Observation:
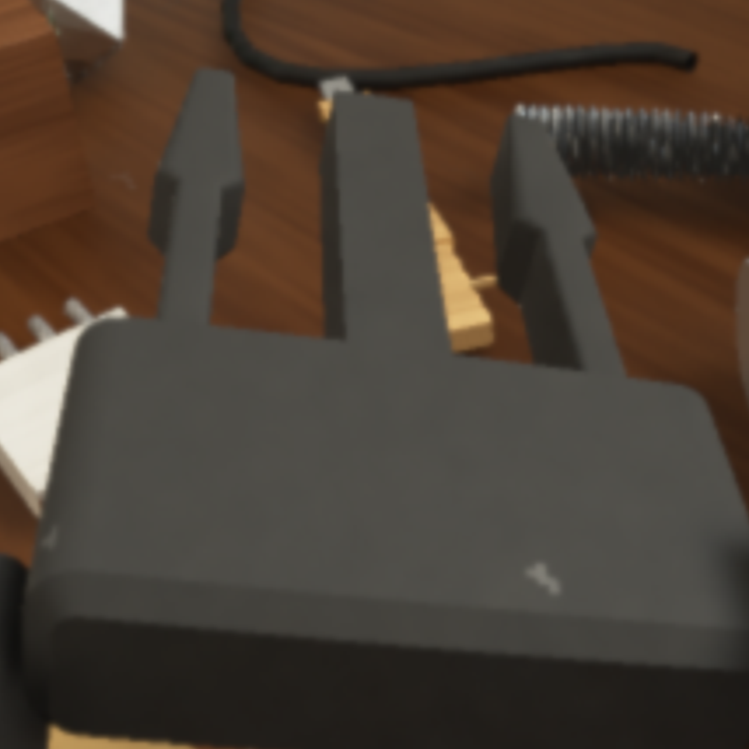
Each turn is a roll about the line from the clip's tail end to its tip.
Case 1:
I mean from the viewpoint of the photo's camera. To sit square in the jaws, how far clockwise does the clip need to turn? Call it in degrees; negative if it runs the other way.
-15

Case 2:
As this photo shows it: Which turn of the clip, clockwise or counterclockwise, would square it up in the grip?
counterclockwise
